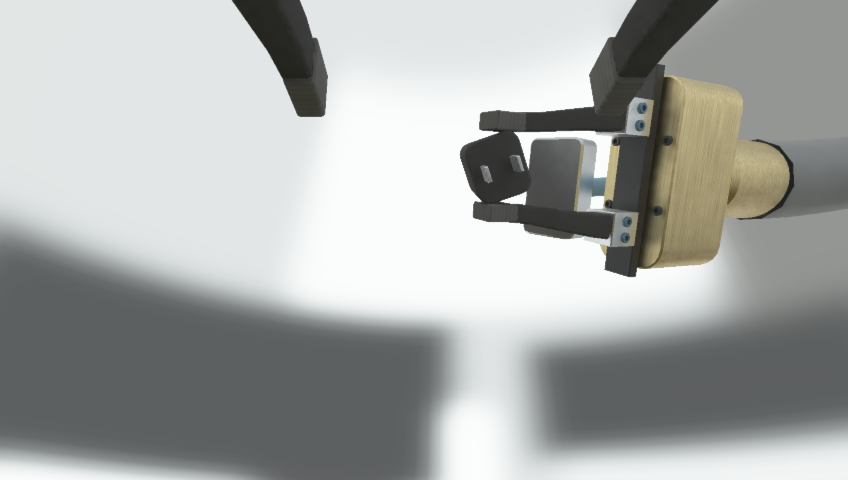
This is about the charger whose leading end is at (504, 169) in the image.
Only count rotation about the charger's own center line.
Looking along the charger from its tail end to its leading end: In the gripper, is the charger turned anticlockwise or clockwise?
clockwise
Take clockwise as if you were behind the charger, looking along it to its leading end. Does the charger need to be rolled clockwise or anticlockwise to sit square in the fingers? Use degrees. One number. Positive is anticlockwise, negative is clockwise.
22
